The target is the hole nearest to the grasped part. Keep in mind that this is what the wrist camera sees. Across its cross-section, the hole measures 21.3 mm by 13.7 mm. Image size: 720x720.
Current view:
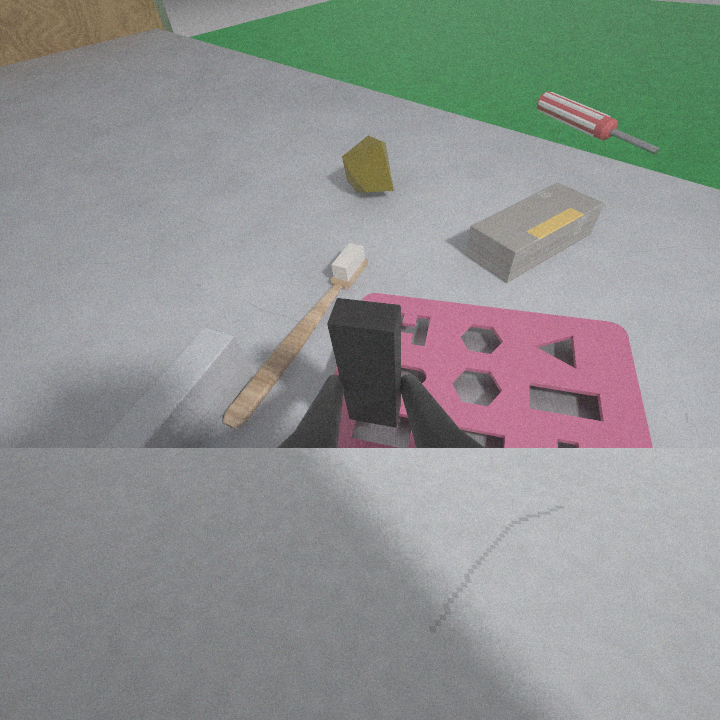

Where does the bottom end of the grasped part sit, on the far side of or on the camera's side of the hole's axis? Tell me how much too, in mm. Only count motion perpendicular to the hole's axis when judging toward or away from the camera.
Far side, 1 mm
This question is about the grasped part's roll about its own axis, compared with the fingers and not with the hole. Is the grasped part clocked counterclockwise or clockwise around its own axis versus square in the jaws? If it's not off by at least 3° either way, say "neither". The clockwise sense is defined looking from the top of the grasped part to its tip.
Clockwise
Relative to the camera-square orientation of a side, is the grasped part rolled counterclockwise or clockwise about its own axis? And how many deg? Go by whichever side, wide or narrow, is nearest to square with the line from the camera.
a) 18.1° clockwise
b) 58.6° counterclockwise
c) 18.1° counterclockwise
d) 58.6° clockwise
a
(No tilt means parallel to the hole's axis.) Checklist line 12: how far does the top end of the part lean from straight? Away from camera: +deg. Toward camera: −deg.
-1.8°
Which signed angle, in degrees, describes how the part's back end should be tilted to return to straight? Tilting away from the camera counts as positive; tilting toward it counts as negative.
+1.8°
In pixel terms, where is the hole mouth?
(382, 426)
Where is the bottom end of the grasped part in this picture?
(375, 413)
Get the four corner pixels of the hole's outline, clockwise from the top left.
(359, 405), (414, 416), (407, 449), (350, 437)
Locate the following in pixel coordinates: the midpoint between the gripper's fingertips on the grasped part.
(372, 383)
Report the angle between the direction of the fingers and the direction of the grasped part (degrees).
52.1°
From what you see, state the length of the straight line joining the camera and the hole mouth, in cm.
14.4 cm
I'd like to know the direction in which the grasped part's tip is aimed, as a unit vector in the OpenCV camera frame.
[0.09, 0.60, 0.79]
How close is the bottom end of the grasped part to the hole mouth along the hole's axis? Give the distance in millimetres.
9 mm
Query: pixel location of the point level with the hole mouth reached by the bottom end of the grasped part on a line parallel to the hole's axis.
(376, 425)
